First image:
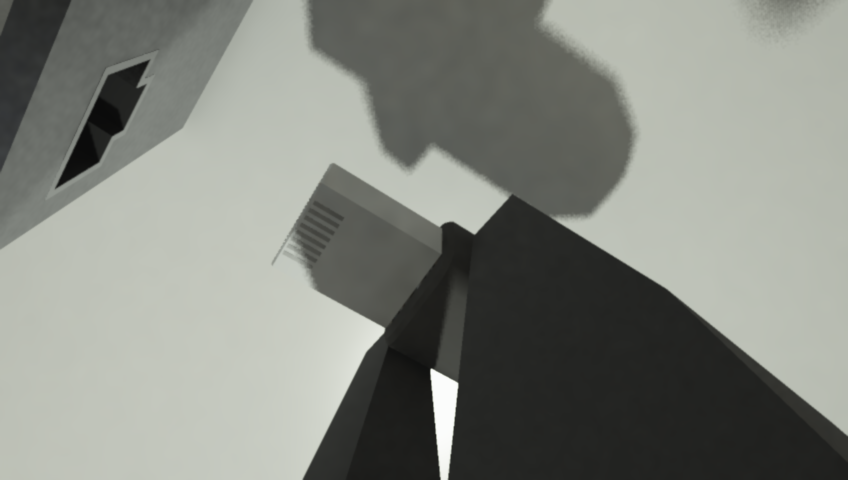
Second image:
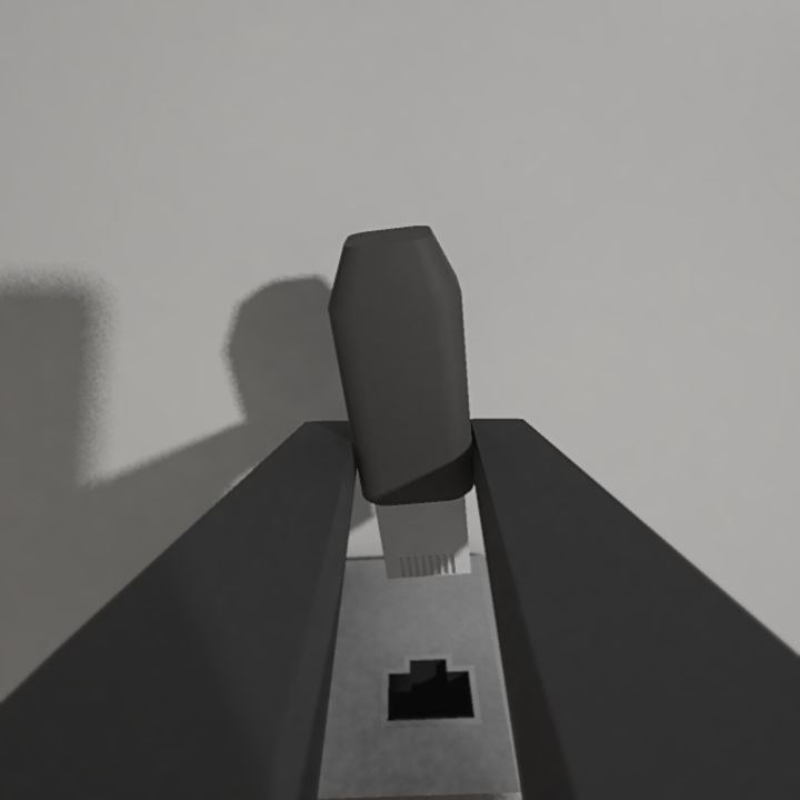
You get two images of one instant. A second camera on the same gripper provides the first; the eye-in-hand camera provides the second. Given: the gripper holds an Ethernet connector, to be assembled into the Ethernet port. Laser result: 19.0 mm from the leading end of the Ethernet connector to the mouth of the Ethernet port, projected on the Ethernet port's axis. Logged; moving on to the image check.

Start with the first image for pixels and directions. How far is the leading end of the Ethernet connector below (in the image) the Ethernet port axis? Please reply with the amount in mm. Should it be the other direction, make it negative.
-3.1

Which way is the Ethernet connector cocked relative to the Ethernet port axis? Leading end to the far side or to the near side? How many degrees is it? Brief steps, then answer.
Leading end at (301,212)
20 mm back along its center line: (451,299)
If it were straight, that would be at (445,306)
The difference has a component of 1.6 px to the near side
At about 2.74 px/mm, that's 1.6 / 2.74 = 0.6 mm
Its tail end leans asin(0.6 / 20) = 2° that way, so its leading end points to the far side
Answer: far side, 2°

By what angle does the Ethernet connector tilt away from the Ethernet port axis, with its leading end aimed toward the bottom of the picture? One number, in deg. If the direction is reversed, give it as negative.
3

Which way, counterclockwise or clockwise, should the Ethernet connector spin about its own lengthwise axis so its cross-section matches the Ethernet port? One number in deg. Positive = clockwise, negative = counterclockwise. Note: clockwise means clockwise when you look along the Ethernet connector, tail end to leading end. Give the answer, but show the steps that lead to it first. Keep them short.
Across its leading end, its midline runs from (277,251) to (326,171)
Matched to the Ethernet port, that would run from (278,251) to (325,171)
So it's rolled about 1° clockwise
Answer: -1

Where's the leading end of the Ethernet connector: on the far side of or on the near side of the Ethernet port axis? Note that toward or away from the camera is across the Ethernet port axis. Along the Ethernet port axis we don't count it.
far side

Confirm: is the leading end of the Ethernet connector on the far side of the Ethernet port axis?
yes
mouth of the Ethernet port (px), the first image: (102,123)
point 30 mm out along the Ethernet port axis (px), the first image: (378,297)
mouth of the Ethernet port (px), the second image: (429,695)
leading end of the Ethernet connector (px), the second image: (428,560)
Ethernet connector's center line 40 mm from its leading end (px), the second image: (394,289)
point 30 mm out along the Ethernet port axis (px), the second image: (422,539)
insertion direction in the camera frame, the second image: [0.05, 0.89, 0.46]
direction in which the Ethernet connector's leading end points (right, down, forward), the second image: [0.12, 0.88, 0.46]
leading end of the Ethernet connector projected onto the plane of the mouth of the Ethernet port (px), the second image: (432,649)
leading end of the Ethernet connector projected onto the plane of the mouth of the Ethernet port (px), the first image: (140,108)
